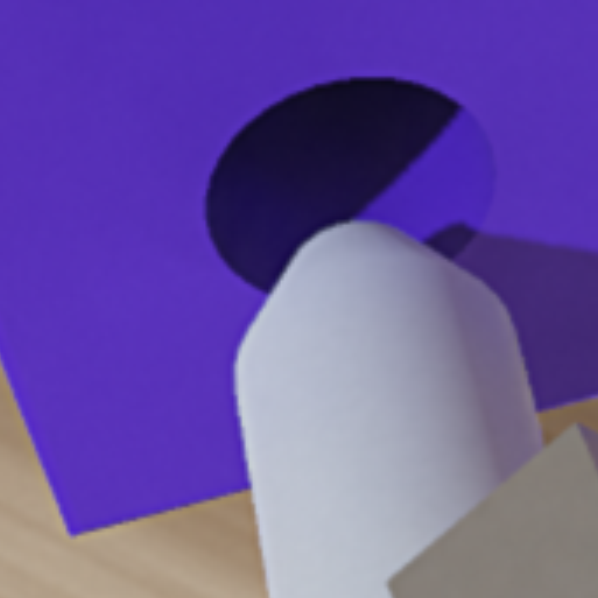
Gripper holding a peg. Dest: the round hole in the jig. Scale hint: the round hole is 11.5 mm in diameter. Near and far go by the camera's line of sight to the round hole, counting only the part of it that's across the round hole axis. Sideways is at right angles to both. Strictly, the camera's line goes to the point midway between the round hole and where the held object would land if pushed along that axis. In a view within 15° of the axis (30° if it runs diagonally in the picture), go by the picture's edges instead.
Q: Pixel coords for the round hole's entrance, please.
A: (348, 194)

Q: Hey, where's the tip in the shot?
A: (355, 274)

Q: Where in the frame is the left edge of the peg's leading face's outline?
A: (289, 289)

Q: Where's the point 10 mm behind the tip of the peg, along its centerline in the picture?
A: (385, 418)

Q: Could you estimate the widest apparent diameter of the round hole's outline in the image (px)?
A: 295

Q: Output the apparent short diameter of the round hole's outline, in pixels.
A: 222

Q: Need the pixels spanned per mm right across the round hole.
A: 25.8

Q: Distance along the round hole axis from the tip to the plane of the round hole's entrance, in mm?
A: 2.0 mm

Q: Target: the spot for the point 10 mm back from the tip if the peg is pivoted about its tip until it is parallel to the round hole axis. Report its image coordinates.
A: (385, 418)

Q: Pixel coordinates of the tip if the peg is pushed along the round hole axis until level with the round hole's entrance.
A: (349, 247)

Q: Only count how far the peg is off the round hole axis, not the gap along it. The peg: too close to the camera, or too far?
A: Too far

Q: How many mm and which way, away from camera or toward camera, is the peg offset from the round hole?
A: 2.7 mm away from the camera.
